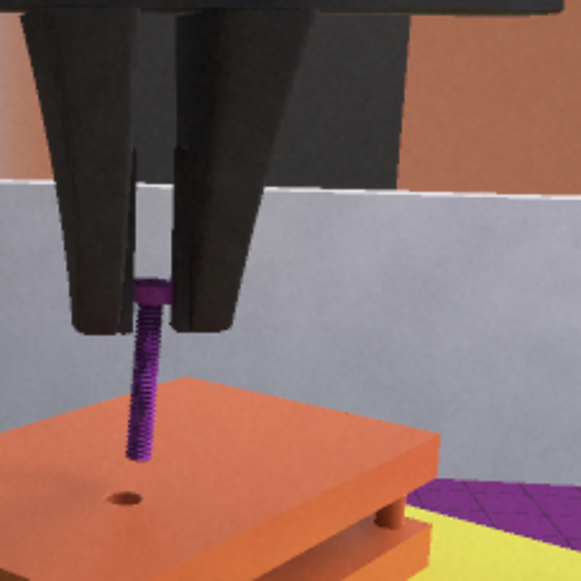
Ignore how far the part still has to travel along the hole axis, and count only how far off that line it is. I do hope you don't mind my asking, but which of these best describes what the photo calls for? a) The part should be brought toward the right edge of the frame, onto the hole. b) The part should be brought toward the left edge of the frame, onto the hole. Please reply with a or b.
b
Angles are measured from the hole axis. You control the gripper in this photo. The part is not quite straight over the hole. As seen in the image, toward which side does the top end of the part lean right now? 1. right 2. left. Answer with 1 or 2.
1
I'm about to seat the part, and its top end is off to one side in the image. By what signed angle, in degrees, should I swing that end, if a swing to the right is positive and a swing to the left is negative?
-2°
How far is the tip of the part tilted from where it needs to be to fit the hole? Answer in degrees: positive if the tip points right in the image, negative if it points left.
-2°
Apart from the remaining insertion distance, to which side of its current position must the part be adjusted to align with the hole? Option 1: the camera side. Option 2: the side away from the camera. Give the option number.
1
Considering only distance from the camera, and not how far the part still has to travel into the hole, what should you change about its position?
Move it closer to the camera
